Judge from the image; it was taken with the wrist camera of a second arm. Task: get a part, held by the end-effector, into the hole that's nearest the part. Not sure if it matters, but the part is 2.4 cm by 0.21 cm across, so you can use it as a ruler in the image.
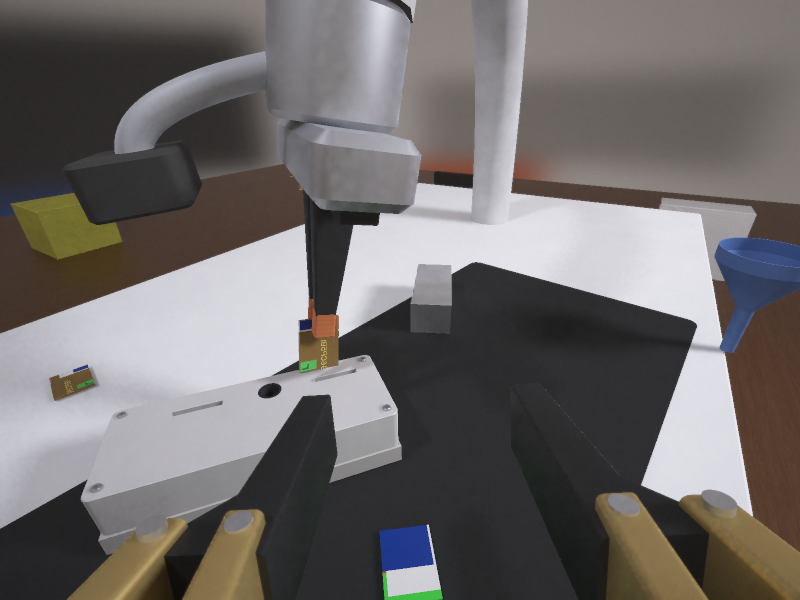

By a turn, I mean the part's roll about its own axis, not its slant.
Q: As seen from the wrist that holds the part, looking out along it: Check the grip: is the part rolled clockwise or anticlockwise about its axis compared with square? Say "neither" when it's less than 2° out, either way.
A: Anticlockwise
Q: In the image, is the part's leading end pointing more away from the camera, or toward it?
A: Away
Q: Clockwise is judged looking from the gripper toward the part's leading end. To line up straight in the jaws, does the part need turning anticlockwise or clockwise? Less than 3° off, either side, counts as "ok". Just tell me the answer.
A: Clockwise
